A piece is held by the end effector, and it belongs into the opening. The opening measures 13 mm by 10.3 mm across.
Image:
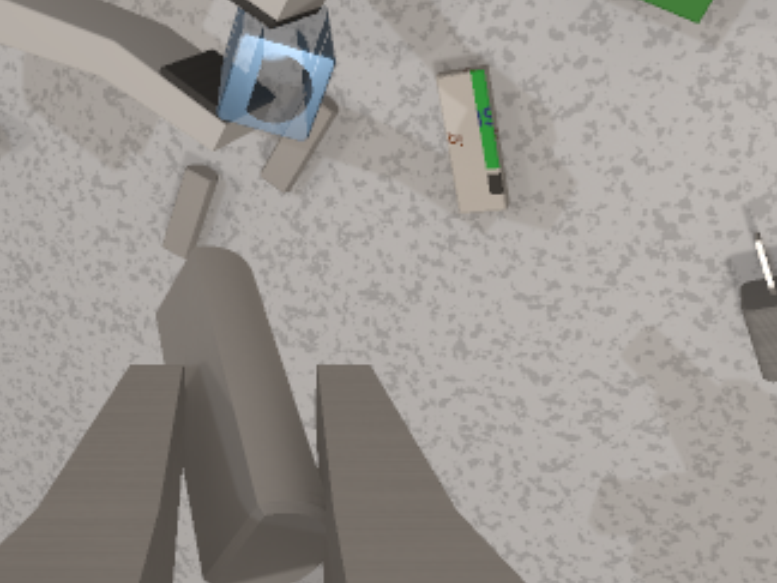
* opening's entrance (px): (275, 89)
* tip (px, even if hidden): (200, 285)
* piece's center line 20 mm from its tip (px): (232, 412)
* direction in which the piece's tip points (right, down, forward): [-0.21, -0.58, 0.79]
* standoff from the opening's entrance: 59 mm
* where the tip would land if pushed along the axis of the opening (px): (223, 81)
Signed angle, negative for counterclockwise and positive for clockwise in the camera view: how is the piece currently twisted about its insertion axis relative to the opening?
11°
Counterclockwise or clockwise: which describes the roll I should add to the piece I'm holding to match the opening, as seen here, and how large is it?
Counterclockwise, 11°.
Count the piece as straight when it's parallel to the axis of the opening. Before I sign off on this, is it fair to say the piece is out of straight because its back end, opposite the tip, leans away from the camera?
Yes
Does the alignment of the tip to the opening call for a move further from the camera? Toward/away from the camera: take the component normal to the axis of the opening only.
yes
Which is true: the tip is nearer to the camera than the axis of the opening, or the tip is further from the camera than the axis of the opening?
nearer
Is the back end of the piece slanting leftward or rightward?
It slants rightward.
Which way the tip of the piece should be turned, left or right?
It should be turned to the right.
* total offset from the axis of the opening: 9 mm
